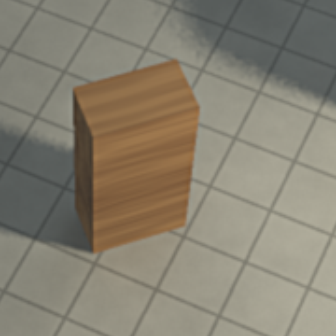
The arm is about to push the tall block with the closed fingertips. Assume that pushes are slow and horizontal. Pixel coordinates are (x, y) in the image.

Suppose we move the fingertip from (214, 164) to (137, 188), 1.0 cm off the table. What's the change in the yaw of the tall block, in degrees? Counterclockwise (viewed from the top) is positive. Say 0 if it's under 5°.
36
